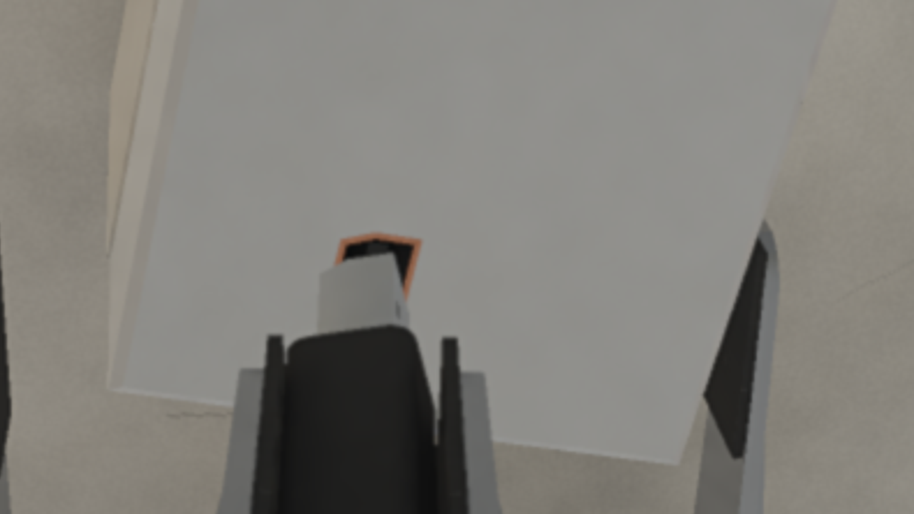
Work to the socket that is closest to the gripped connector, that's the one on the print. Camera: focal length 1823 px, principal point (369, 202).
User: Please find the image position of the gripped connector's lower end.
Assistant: (363, 287)
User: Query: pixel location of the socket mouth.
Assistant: (373, 272)
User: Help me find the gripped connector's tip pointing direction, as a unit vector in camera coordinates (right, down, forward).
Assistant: [0.01, -0.65, 0.76]
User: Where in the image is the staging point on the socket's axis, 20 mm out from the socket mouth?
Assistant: (397, 363)
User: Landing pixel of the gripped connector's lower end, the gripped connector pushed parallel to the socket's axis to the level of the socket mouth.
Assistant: (336, 178)
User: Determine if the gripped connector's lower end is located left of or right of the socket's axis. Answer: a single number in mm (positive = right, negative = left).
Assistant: -1.4
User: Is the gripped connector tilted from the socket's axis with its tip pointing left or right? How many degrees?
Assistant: Right, 10°
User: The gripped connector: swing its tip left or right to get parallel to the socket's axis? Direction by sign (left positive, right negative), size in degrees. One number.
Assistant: 10
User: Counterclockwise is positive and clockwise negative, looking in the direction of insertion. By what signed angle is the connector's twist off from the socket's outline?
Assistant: +25°
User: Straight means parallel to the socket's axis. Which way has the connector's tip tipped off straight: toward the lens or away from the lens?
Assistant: Toward the lens, by 13°.
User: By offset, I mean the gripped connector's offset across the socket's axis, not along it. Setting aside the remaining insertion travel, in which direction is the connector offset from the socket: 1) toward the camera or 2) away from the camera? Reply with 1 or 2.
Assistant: 1
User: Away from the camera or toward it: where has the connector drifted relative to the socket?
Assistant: Toward it
